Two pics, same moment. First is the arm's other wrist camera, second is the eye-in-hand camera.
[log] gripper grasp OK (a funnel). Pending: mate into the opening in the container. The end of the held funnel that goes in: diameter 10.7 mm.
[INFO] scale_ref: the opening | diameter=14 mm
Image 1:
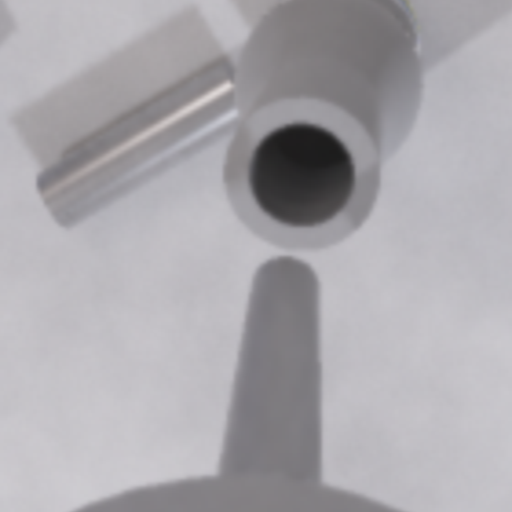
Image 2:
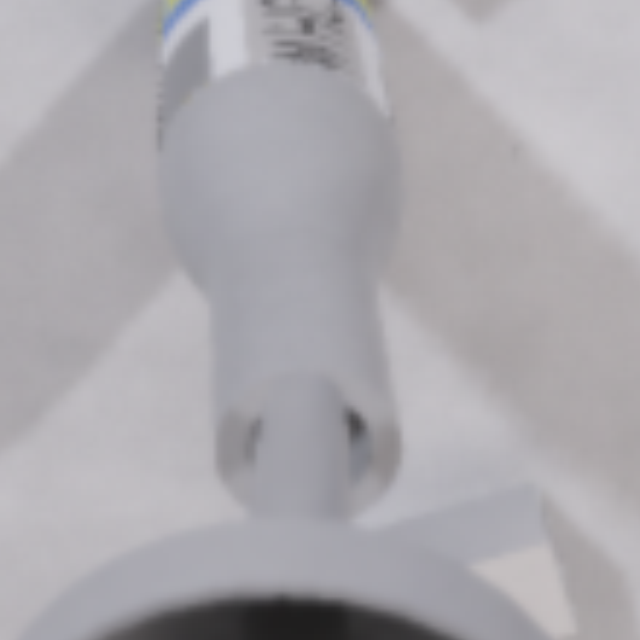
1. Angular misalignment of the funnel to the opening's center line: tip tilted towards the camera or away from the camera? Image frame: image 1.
Towards
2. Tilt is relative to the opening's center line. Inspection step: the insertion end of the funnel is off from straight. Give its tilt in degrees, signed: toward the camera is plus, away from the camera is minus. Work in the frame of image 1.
8°
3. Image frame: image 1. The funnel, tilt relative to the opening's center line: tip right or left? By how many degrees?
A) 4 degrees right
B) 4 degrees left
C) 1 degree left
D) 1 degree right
B
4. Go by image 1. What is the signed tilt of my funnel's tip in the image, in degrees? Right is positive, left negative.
-4°
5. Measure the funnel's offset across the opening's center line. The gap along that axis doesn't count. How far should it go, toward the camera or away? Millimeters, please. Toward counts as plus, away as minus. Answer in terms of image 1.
+11.6 mm
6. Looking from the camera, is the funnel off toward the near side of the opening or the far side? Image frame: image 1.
Far side
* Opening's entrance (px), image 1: (301, 175)
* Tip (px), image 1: (285, 287)
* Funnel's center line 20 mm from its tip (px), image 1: (278, 365)
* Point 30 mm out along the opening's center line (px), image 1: (283, 237)
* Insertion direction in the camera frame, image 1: [-0.02, -0.21, 0.98]
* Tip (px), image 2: (304, 408)
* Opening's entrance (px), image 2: (309, 450)
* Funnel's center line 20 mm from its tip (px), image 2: (301, 488)
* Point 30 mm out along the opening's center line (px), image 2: (324, 607)
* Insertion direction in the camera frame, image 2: [0.00, -0.65, 0.76]
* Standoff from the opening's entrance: 11.3 mm
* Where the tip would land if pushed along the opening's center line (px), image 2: (299, 356)
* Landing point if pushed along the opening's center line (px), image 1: (292, 261)
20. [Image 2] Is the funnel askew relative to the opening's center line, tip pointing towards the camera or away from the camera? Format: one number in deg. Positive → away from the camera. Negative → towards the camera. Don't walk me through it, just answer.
8
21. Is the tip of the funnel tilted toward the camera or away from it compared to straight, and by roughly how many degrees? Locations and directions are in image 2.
Away from the camera, 8°
